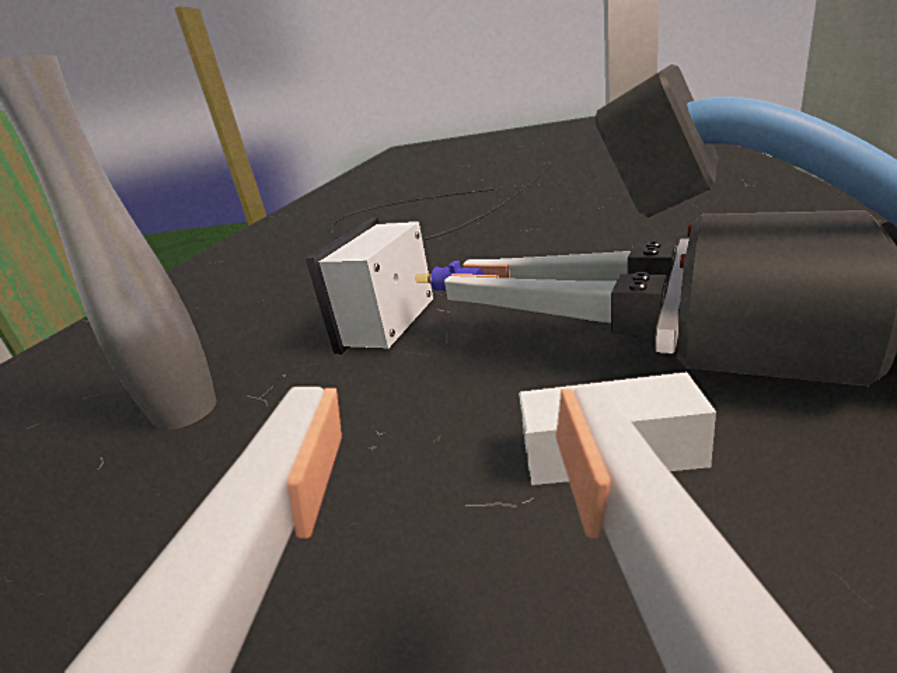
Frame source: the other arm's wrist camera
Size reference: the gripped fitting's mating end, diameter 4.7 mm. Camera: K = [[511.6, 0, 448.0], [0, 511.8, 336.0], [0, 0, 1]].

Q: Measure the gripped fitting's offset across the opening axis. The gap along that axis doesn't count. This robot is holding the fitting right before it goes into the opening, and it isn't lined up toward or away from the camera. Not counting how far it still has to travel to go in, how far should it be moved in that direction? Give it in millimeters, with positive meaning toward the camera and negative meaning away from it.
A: +3 mm
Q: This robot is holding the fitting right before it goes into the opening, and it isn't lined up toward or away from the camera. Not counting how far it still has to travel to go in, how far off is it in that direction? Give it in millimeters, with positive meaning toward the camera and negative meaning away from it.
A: -3 mm
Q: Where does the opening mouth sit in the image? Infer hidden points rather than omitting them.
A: [396, 278]
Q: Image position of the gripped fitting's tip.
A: [417, 278]
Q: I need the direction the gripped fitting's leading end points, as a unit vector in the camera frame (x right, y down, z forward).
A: [-0.89, -0.08, 0.45]
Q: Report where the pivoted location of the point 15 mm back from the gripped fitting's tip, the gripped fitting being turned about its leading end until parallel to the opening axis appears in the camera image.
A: [445, 277]
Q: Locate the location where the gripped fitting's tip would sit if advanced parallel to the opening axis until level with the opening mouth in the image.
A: [398, 278]
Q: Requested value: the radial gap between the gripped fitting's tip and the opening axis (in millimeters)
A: 3 mm
